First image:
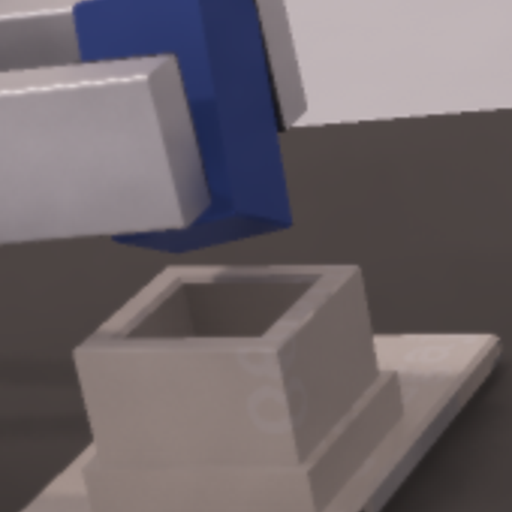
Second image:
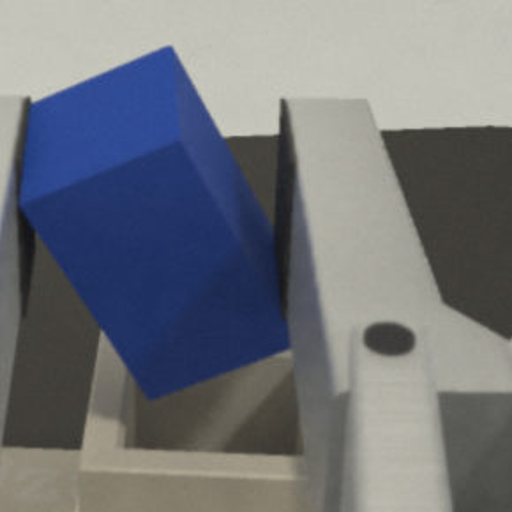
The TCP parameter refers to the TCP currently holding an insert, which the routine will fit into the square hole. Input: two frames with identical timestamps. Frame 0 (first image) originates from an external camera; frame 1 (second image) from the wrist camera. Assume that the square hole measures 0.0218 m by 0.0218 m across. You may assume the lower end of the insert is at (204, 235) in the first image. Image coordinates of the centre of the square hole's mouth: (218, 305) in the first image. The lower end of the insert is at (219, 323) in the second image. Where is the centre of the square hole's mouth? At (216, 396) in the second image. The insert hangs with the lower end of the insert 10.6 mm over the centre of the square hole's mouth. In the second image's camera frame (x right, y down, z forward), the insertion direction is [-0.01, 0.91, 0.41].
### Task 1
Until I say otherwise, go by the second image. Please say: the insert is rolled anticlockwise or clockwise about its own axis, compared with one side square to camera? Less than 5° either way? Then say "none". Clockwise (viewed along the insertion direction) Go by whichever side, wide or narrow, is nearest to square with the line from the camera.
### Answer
clockwise
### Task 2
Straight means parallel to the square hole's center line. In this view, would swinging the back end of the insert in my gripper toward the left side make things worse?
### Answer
Yes
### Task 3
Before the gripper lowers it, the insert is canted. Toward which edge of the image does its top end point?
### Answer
Left
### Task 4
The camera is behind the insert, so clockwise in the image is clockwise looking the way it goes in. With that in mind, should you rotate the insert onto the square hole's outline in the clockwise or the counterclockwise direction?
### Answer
Rotate it in the clockwise direction.
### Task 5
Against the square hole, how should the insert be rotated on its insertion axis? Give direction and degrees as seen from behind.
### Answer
Clockwise 3°
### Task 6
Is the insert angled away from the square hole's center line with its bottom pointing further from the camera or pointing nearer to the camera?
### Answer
further
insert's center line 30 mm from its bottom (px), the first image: (168, 24)
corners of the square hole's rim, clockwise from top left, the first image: (118, 335), (182, 277), (316, 276), (257, 335)
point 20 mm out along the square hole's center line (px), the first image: (190, 171)
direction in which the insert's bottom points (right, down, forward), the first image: [0.17, 0.99, 0.05]
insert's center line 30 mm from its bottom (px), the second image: (110, 143)
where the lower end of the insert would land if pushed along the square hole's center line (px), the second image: (216, 395)
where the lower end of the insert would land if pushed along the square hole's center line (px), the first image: (219, 305)
